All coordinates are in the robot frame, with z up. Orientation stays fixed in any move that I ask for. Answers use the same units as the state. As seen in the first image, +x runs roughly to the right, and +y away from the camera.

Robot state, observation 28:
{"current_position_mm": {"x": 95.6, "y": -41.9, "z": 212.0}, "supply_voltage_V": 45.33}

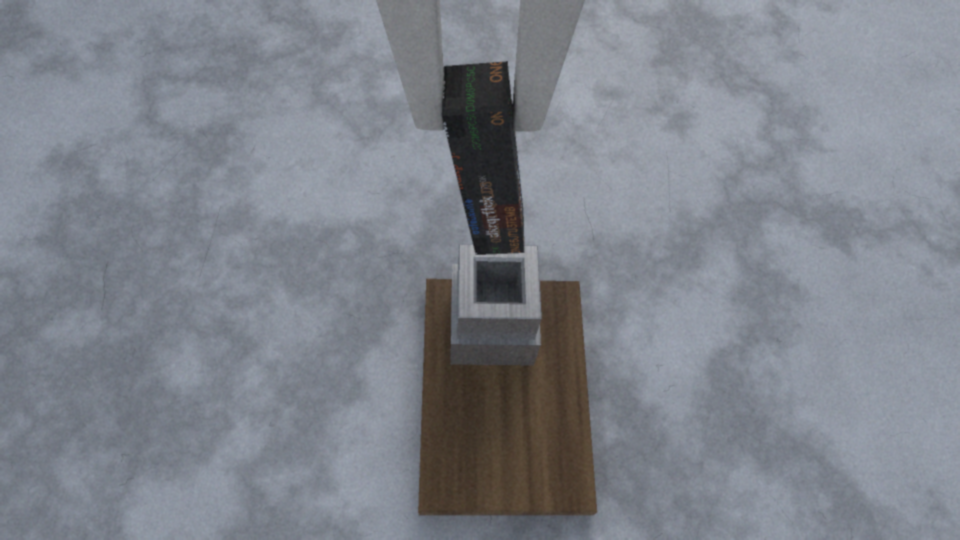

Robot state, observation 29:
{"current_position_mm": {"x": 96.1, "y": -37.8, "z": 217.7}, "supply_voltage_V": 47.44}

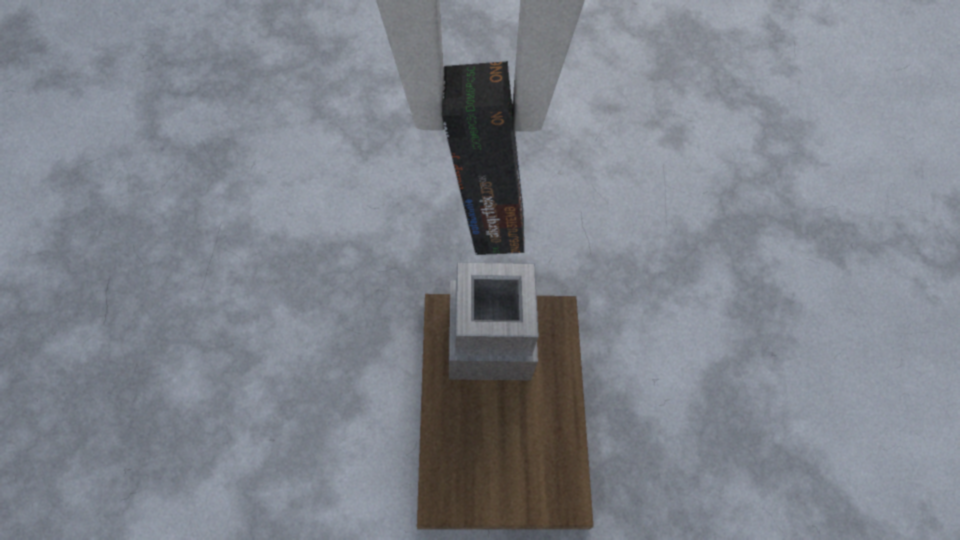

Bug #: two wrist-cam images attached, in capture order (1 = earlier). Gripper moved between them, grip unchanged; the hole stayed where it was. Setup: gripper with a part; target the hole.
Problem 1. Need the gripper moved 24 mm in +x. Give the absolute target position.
{"x": 120.1, "y": -37.8, "z": 217.7}
